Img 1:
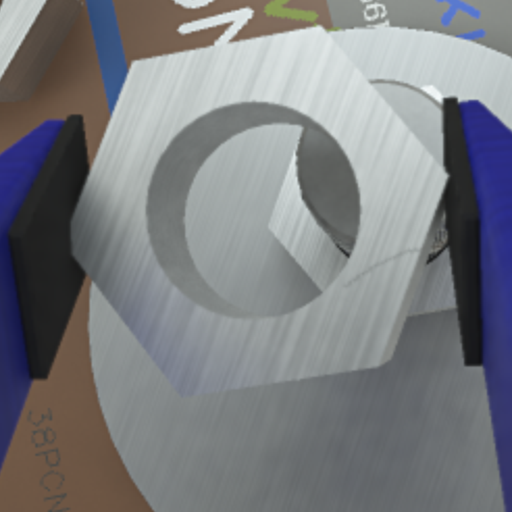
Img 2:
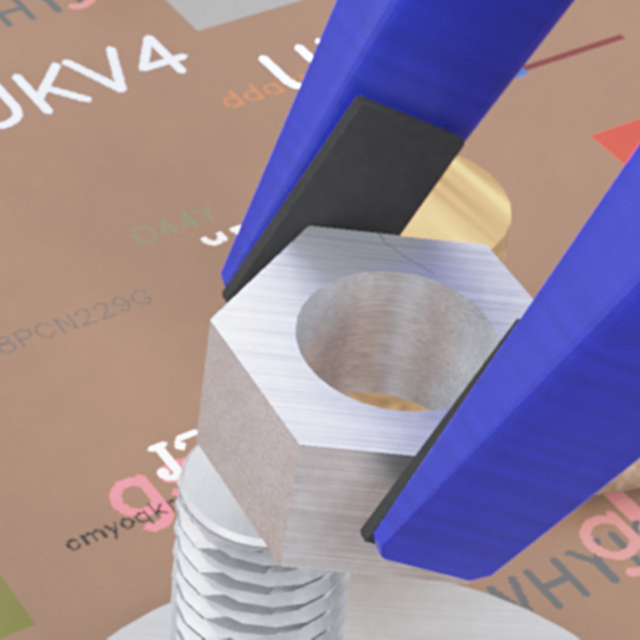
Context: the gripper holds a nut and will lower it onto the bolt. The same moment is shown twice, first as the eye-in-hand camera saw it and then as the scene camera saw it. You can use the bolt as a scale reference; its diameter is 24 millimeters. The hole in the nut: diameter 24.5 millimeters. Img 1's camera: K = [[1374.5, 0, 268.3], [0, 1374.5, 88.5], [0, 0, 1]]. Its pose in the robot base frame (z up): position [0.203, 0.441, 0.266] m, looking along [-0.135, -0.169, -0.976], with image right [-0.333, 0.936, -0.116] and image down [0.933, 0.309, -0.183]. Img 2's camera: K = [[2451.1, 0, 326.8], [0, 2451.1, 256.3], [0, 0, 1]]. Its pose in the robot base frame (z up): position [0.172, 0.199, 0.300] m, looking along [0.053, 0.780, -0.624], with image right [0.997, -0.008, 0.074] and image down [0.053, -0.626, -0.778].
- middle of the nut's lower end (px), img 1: (278, 219)
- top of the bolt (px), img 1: (379, 161)
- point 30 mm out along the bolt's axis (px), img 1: (370, 127)
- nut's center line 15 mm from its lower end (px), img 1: (259, 212)
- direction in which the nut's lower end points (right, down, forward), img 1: [0.15, 0.15, 0.98]
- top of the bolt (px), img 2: (268, 479)
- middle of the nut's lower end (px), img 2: (375, 461)
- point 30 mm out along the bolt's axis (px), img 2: (283, 300)
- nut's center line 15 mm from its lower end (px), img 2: (391, 372)
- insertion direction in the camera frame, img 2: [-0.07, 0.78, 0.62]
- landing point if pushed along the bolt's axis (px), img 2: (366, 532)
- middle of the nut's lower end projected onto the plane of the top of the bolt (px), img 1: (288, 227)
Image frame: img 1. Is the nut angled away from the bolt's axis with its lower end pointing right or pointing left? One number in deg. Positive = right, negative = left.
2
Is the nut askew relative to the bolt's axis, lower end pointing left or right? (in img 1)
right
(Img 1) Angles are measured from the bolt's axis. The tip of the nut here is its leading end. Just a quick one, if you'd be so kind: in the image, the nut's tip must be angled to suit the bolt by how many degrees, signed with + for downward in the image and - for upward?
+2°
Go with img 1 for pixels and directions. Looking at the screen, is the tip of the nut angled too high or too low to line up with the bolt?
Too high
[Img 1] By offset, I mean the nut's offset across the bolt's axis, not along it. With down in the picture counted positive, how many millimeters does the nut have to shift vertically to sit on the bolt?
-8.8 mm
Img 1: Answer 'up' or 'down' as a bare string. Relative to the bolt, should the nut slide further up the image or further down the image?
up
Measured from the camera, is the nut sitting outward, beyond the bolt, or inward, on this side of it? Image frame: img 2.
Inward
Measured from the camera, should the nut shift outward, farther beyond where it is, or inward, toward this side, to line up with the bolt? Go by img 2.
Outward
